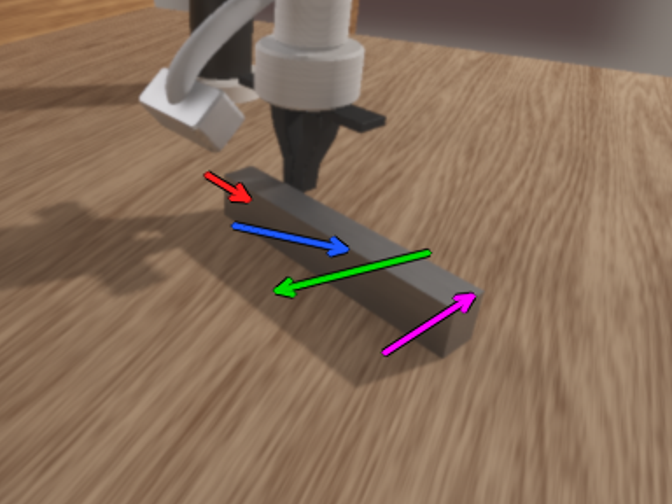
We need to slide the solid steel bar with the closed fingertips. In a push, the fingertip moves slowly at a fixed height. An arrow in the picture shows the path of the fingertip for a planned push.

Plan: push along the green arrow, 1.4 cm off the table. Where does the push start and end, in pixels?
From [428, 252] to [277, 290]

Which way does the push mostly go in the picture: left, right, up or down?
left

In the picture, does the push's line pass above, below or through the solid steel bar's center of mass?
Below it

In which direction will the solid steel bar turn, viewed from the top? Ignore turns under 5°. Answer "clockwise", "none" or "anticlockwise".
clockwise
